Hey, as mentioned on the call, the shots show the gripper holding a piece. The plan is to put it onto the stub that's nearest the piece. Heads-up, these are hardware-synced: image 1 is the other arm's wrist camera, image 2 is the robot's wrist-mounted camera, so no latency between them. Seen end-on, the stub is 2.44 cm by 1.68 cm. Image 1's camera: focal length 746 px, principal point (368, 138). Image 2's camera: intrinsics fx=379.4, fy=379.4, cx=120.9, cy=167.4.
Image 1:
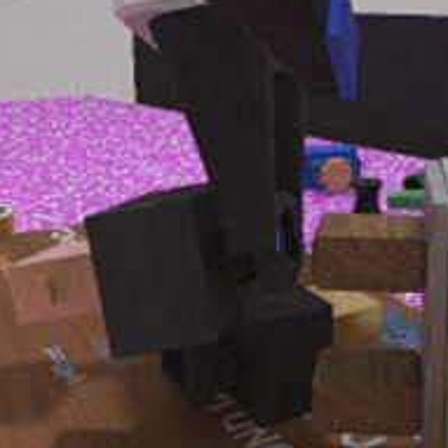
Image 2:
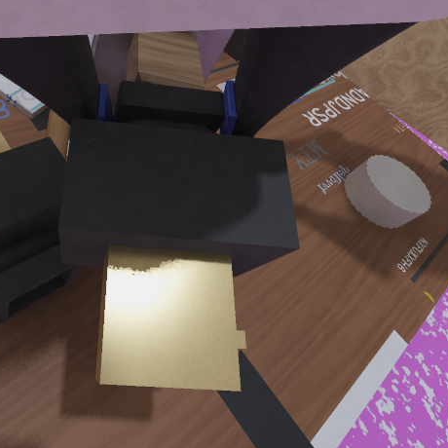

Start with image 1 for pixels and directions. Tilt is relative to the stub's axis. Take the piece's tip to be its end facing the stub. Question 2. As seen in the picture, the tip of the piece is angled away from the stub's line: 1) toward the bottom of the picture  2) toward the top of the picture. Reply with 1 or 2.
2
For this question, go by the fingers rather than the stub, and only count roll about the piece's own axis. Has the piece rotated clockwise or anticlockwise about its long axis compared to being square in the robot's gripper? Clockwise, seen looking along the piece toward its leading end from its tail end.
Clockwise
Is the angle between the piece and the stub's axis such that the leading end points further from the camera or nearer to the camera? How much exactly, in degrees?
Nearer, 2 degrees
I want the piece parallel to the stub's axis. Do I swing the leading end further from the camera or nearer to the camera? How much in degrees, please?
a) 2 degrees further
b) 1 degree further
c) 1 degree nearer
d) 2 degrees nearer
a
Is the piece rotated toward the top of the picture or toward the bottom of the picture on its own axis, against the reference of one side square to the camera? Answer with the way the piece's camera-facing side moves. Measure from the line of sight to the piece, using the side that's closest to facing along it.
Down
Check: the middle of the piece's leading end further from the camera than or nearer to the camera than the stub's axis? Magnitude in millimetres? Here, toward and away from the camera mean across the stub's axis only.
Further, 0.3 mm
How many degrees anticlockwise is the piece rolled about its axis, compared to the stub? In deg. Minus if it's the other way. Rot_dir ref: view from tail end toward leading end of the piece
+7
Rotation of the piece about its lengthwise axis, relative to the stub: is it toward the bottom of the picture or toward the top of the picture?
Up
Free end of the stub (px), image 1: (315, 250)
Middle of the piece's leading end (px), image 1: (290, 237)
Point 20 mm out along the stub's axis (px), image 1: (251, 248)
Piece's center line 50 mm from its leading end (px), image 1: (135, 265)
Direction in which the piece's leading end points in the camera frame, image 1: [0.98, -0.18, -0.04]
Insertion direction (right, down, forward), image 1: [1.00, 0.02, -0.03]
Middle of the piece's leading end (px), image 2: (164, 108)
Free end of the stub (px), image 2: (164, 100)
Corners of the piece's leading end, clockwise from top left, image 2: (120, 79), (225, 91), (200, 133), (112, 123)
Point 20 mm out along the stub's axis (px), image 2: (166, 142)
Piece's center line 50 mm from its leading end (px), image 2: (163, 255)
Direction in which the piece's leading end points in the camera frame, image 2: [0.05, -0.90, 0.44]
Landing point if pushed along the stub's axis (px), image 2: (163, 92)
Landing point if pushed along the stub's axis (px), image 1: (316, 238)
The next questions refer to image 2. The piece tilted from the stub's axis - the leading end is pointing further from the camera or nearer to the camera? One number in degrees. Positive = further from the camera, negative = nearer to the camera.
-11
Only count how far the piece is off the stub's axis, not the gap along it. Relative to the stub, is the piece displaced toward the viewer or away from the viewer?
Toward the viewer
